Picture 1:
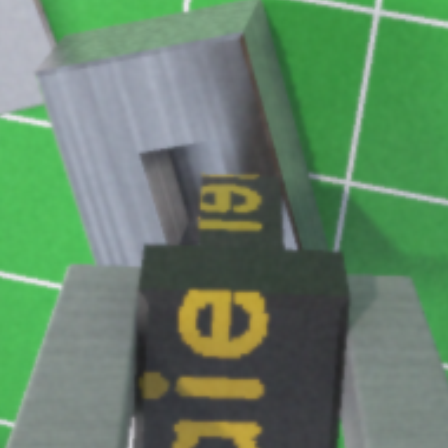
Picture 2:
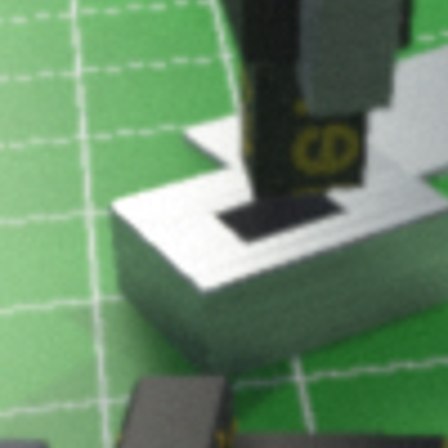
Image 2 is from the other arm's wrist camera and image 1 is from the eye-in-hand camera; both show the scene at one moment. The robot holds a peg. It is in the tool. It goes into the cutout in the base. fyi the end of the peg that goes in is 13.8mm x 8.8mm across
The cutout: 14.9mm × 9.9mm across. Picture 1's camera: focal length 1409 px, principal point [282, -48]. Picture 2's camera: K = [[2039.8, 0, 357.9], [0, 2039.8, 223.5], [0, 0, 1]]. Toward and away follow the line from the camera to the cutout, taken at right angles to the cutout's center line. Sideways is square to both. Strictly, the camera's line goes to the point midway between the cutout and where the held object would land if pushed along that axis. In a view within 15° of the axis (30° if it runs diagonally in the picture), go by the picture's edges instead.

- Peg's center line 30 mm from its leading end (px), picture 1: [238, 368]
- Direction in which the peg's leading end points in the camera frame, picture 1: [-0.04, -0.26, 0.97]

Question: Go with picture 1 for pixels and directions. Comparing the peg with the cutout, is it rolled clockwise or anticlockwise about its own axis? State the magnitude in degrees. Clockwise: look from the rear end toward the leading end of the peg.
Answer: Clockwise, 18°

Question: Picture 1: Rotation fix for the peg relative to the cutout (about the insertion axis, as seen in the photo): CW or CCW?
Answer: CCW

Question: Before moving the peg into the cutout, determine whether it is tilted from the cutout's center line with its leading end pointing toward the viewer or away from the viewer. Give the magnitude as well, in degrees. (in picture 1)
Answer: Away, 6°
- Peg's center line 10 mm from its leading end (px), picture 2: [304, 109]
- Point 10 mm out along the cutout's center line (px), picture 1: [175, 240]
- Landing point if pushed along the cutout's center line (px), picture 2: [305, 236]
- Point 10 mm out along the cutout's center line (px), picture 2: [274, 142]
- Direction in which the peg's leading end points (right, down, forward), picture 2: [-0.05, 0.78, 0.63]
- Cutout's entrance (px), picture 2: [279, 212]
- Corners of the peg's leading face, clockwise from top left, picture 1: [208, 177], [272, 180], [265, 277], [203, 275]

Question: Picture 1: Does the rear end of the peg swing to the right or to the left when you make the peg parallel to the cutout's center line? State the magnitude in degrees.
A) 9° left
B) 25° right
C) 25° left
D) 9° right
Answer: A

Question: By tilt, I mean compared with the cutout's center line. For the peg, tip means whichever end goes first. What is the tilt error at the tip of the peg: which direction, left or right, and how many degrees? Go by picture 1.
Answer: Left, 9°

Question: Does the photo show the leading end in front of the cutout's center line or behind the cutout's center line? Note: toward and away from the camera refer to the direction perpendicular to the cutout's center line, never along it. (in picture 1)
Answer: In front

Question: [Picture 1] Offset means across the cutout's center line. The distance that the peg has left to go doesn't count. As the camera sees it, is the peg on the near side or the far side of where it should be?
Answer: the near side
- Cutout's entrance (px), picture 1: [193, 201]
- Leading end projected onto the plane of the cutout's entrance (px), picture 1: [250, 194]
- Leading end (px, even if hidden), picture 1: [237, 228]
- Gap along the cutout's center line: 8.6 mm
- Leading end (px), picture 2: [301, 175]
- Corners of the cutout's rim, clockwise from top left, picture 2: [209, 213], [310, 181], [349, 211], [246, 245]
